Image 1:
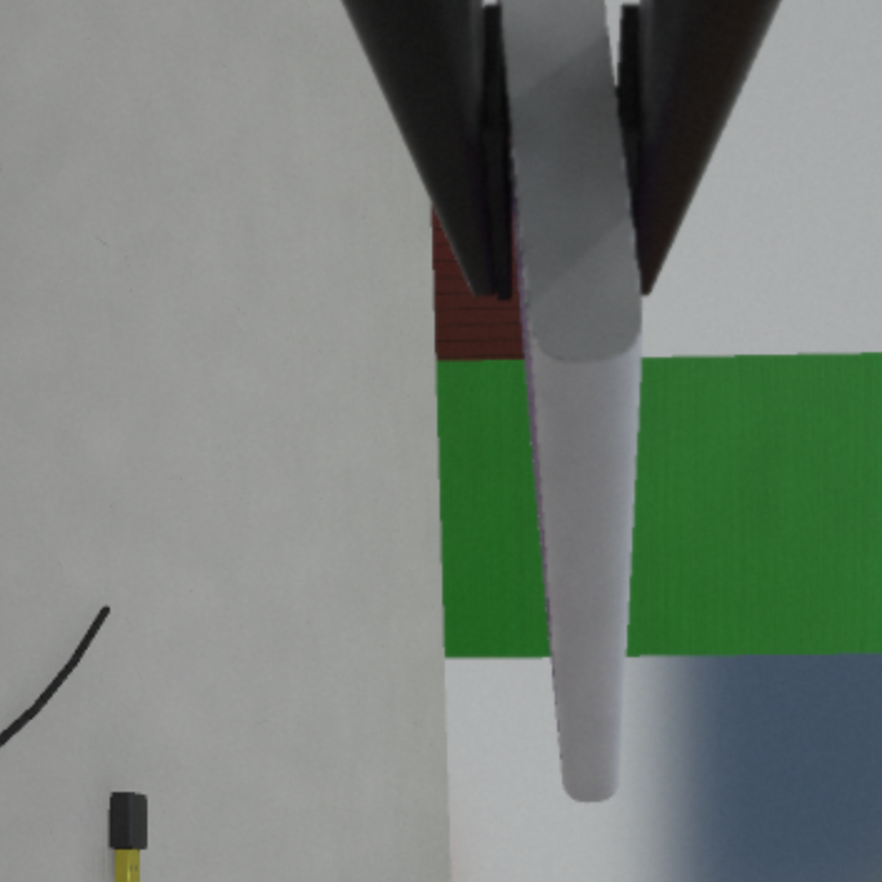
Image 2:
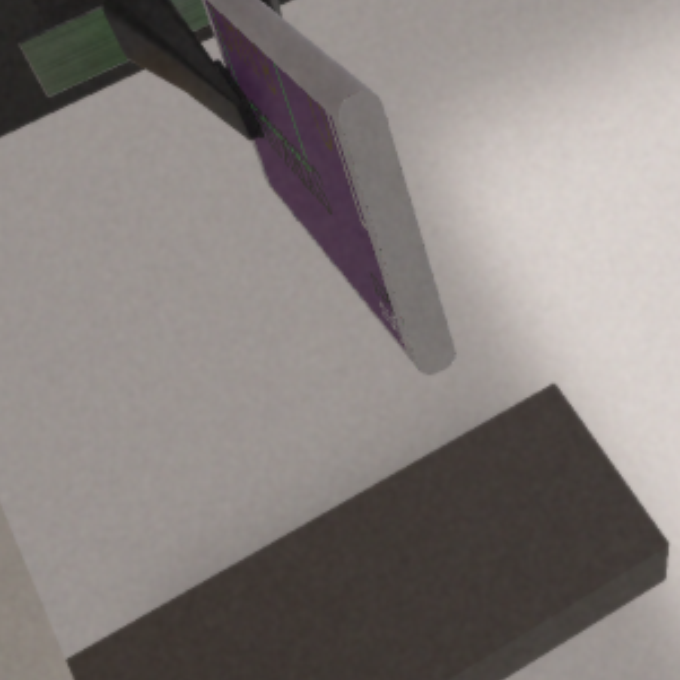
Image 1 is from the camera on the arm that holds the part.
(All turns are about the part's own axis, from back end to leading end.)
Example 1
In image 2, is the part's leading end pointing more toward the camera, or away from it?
toward
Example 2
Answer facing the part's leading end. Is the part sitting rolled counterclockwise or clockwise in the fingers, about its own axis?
clockwise
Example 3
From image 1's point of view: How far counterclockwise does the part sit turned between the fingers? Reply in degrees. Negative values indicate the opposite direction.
5
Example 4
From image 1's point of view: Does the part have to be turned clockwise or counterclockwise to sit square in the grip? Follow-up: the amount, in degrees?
5 deg clockwise
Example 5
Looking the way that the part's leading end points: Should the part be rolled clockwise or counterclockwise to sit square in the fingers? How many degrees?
5 deg clockwise
